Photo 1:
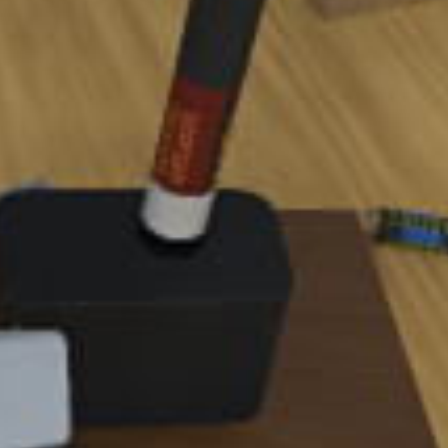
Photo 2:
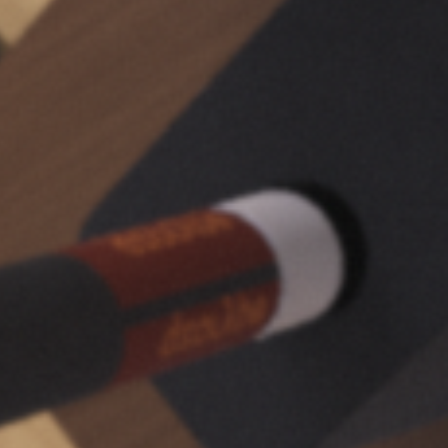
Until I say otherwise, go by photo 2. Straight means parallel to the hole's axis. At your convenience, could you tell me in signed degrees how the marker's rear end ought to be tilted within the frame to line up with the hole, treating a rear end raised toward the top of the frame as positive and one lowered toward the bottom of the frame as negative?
+3°
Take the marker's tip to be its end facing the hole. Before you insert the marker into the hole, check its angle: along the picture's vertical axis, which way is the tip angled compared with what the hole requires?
Up
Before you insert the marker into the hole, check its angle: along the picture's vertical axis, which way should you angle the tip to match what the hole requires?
Down
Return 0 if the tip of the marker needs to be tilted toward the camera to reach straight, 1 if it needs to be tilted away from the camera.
1
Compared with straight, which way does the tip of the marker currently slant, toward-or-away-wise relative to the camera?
Toward the camera
